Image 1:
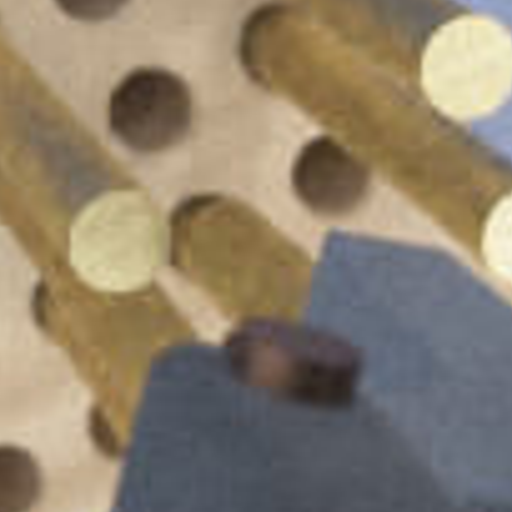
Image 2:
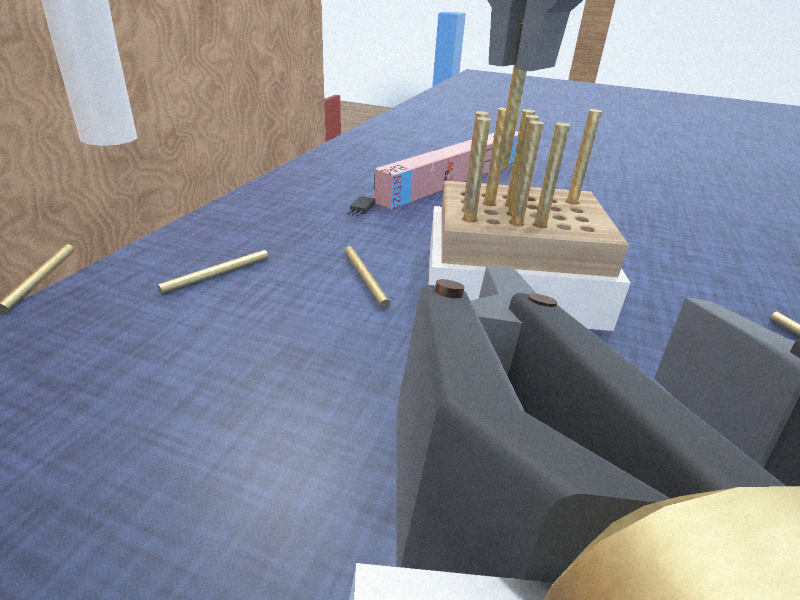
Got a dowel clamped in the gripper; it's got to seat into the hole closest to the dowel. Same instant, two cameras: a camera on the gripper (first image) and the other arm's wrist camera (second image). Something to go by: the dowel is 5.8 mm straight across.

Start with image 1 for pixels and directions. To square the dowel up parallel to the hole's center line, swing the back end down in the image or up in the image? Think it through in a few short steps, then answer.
Tip at (227,241)
10 mm back along its center line: (268,281)
If it were straight, that would be at (273,291)
The difference has a component of 9.5 px up in the image
At about 15.37 px/mm, that's 9.5 / 15.37 = 0.6 mm
Its back end leans asin(0.6 / 10) = 3° that way, so its tip points down in the image
=> Down
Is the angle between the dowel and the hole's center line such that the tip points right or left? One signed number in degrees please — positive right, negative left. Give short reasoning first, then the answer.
Tip at (227,241)
10 mm back along its center line: (268,281)
If it were straight, that would be at (273,291)
The difference has a component of 5.8 px left
At about 15.1 px/mm, that's 5.8 / 15.1 = 0.4 mm
Its back end leans asin(0.4 / 10) = 2° that way, so its tip points right
=> 2
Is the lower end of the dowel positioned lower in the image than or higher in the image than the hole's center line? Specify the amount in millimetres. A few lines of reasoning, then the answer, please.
Tip at (227,241), hole at (152,112)
Gap along the axis ≈ 21.7 mm
Pushed straight in, it lands at (141,151)
Its miss has a component of 39.4 px down in the image
Scale that way ≈ 13.11 px/mm
Offset = 39.4 / 13.11 = 3.0 mm
=> Lower, 3.0 mm
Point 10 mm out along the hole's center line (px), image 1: (190,149)
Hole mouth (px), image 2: (491,211)
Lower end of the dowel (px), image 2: (502,166)
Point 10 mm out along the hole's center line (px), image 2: (494,192)
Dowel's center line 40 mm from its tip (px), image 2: (518,75)
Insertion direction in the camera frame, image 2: [-0.05, 0.84, 0.54]
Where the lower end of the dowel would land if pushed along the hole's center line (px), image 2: (494,210)
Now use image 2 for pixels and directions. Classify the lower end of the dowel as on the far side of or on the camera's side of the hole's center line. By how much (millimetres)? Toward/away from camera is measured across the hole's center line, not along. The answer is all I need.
Far side, 2.7 mm
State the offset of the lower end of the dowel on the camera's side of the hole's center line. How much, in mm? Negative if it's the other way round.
-2.7
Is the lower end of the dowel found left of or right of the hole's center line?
Right
